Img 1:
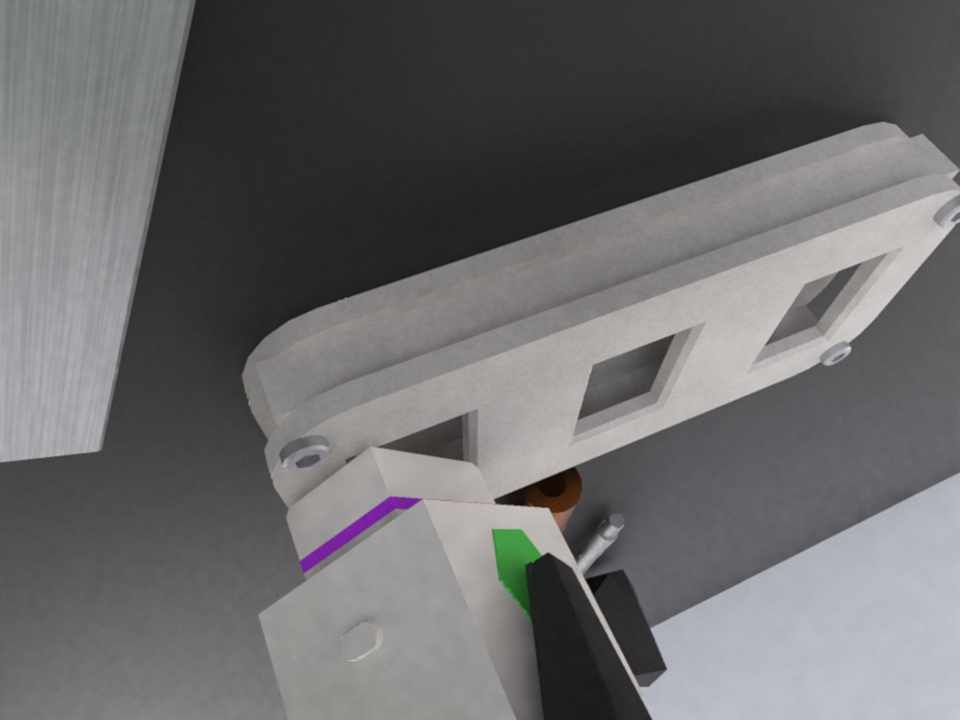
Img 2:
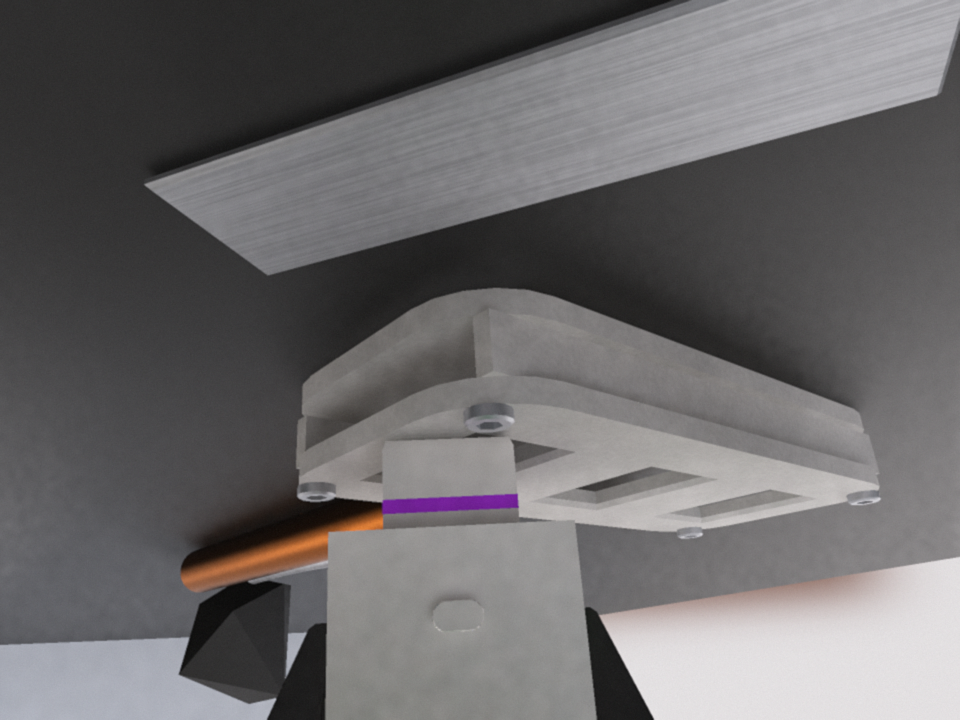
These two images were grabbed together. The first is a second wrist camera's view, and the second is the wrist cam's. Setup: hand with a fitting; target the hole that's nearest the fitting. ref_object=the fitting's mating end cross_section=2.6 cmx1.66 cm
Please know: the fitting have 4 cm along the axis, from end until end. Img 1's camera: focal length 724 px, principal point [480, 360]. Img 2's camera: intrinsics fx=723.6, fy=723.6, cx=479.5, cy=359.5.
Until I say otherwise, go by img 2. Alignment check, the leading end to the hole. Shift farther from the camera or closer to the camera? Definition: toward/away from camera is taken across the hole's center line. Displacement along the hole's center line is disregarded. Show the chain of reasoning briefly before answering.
Img 2: leading end at [444, 462], hole at [463, 466]
Img 1: leading end at [386, 483], hole at [419, 472]
Let g be the gap along the axis, d the offset away from img 2's camera, and s the offset to the right in img 2
s ≈ -2.9 mm
In img 2 it looks -0.8 mm out along the axis: 0.97 g + 0.25 d = -0.8
In img 1 it looks -5.0 mm across the axis (right is positive): 0.56 d + 0.83 s = -5.0
Solving: g = 0.4 mm, d = -4.6 mm
=> Farther
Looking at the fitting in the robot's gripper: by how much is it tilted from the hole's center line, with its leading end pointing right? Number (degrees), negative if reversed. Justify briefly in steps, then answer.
Leading end at [444, 462]
30 mm back along its center line: [454, 691]
If it were straight, that would be at [453, 691]
The difference has a component of 0.9 px right
At about 7.83 px/mm, that's 0.9 / 7.83 = 0.1 mm
Its rear end leans asin(0.1 / 30) = 0° that way
=> 0
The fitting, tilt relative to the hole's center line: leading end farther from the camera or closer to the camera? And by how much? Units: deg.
1° closer
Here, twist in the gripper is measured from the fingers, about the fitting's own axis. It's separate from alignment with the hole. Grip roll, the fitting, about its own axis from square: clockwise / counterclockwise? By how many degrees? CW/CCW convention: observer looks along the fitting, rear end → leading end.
4° clockwise
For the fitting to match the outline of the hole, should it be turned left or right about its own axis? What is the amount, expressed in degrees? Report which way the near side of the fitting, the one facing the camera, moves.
35° right
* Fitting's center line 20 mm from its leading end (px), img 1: [439, 613]
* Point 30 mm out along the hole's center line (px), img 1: [500, 670]
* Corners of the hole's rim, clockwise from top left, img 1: [353, 459], [471, 414], [471, 483], [376, 521]
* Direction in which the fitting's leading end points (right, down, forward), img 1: [-0.41, -0.80, 0.45]
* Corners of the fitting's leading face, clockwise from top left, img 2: [385, 441], [508, 436], [490, 479], [391, 483]
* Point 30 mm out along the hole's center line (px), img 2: [475, 685]
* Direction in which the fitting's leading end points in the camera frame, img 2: [-0.06, -0.93, 0.37]
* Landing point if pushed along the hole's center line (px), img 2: [444, 459]
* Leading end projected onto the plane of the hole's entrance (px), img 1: [385, 481]
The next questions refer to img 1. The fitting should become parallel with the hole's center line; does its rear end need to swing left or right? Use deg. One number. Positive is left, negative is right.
1
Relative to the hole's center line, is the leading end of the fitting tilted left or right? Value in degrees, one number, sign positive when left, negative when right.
1
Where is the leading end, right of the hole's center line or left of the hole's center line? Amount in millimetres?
5.1 mm left
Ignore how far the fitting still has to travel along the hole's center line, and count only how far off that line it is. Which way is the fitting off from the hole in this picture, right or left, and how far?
Left, 5.1 mm
